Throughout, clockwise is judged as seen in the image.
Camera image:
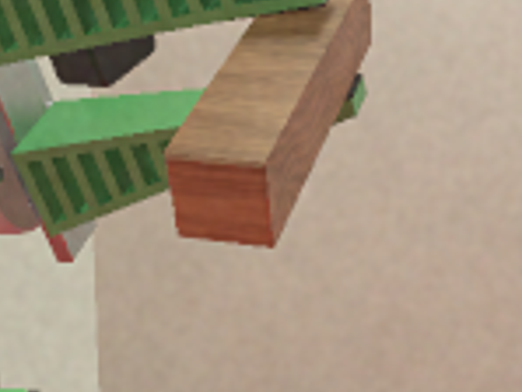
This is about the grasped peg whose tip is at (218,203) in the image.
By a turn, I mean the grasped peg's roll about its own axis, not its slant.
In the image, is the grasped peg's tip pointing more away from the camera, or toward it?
toward
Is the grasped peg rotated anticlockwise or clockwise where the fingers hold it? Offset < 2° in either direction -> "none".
clockwise
